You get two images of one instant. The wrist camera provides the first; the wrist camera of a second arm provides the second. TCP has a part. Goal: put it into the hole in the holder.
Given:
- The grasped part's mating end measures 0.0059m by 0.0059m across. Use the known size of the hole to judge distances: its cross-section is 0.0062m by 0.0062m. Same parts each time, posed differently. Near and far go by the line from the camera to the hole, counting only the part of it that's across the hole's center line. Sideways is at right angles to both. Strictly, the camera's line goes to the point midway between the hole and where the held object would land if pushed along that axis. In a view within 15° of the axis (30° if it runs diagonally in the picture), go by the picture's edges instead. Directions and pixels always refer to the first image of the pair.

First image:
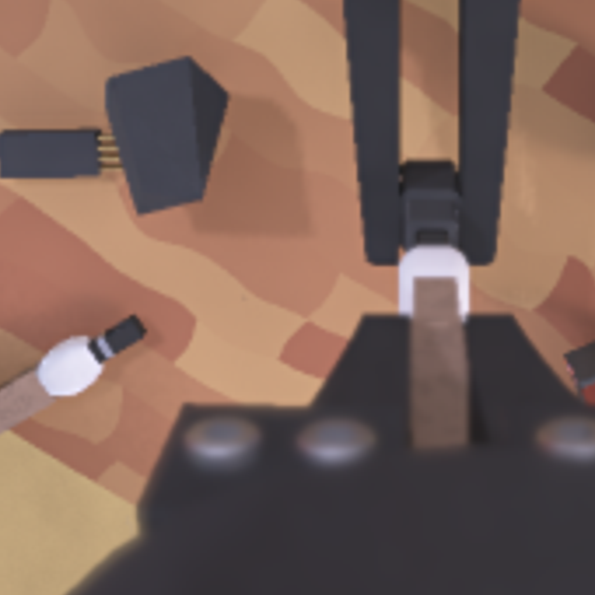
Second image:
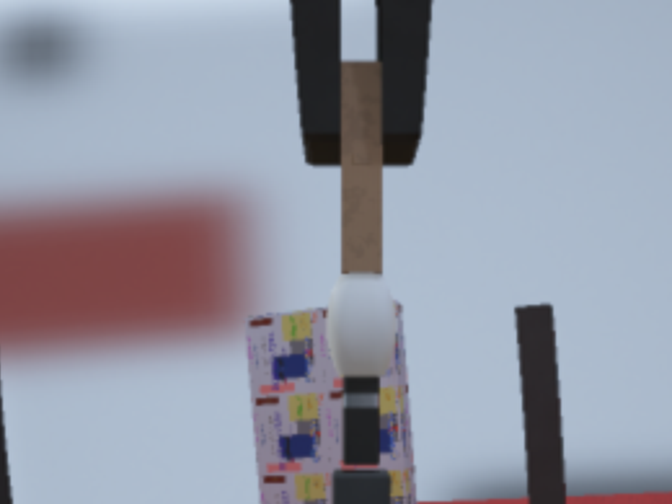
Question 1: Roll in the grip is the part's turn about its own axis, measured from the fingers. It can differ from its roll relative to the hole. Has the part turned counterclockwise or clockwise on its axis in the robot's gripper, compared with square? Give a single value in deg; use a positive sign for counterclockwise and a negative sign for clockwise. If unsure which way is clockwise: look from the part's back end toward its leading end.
0
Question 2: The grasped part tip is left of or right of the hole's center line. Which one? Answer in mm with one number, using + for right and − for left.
0.0
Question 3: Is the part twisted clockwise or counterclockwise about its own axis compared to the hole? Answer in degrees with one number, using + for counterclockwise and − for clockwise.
0
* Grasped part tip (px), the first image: (431, 247)

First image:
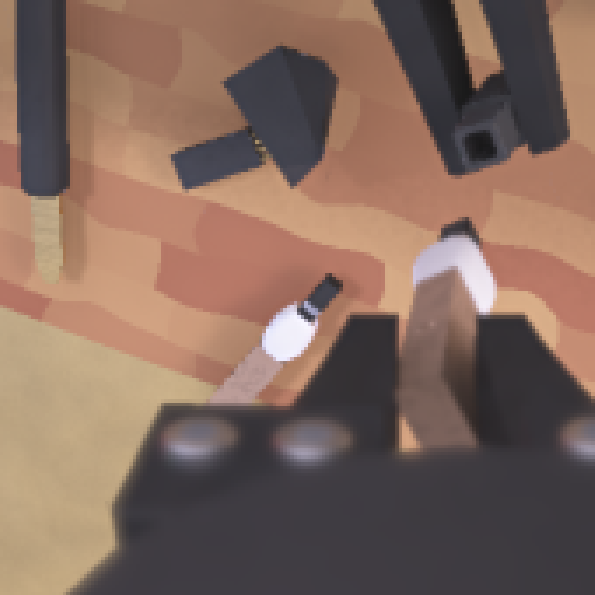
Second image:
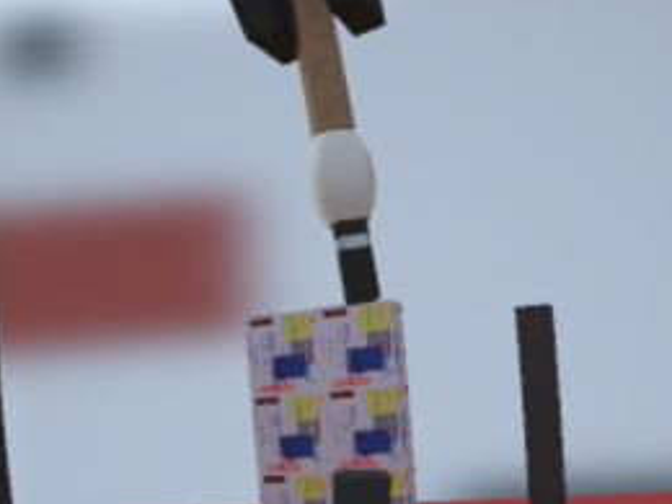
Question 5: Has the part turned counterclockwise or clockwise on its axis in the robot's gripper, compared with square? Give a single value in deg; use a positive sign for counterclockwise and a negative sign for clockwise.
26
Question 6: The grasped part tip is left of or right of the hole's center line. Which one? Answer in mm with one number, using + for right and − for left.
5.7
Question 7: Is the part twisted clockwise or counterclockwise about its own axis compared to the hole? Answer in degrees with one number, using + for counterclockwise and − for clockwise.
6
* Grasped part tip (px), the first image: (461, 235)

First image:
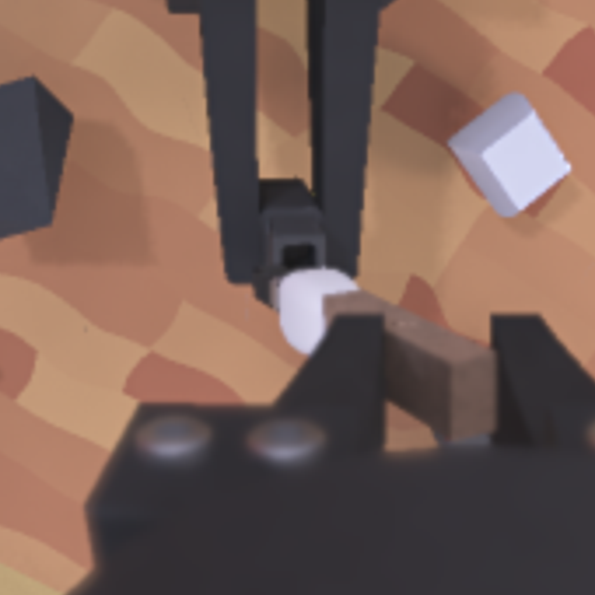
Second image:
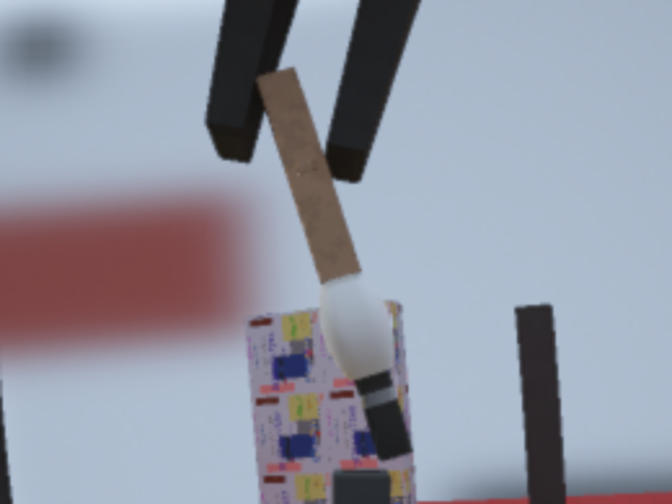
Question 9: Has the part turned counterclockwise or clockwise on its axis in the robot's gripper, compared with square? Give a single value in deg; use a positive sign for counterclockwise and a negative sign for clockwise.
1
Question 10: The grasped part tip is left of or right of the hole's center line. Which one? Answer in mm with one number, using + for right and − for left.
-6.4
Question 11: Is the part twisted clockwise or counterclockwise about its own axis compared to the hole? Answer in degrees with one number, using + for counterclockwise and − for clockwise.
1
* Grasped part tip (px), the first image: (267, 281)

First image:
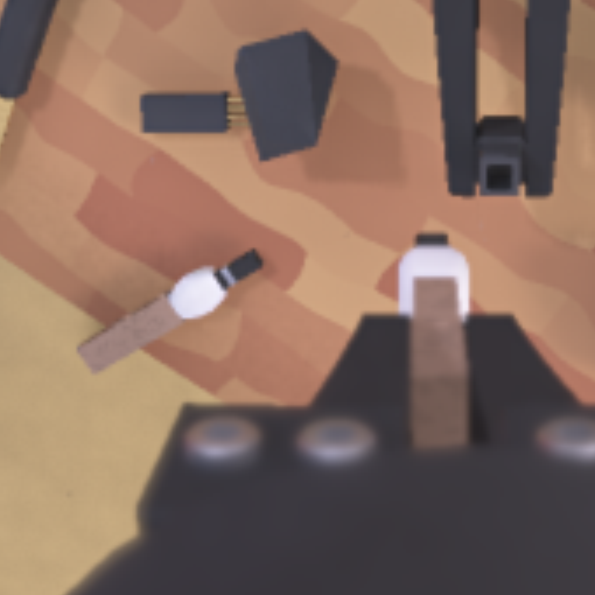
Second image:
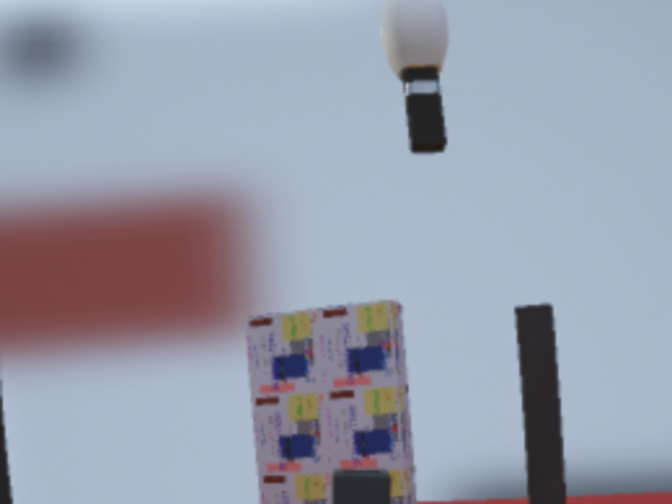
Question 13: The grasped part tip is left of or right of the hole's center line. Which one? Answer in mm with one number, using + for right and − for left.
-11.5
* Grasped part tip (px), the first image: (431, 247)

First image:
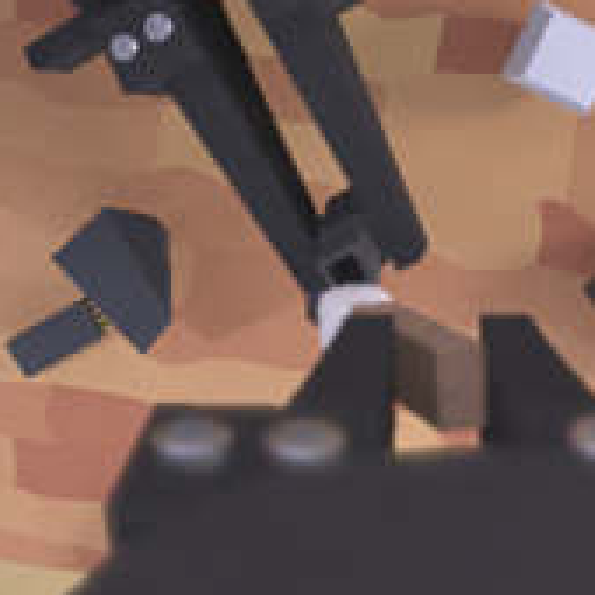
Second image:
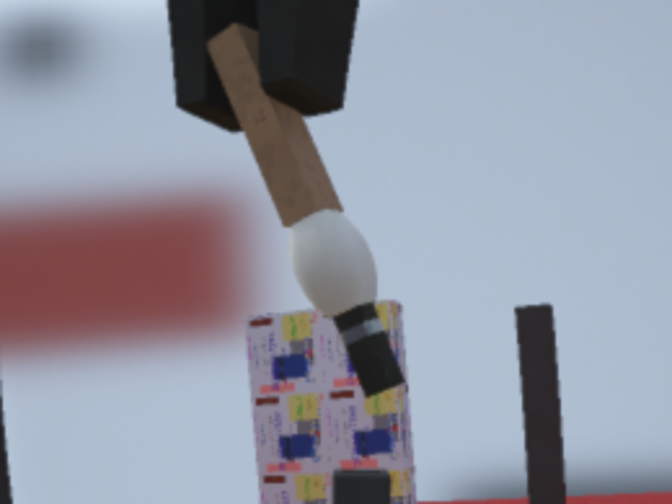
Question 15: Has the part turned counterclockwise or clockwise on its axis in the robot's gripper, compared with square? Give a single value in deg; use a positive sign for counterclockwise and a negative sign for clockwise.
2
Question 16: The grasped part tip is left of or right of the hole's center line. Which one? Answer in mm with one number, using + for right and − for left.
-3.3
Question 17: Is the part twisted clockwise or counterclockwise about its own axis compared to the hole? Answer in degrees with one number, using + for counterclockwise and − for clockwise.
-28
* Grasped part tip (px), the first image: (322, 304)
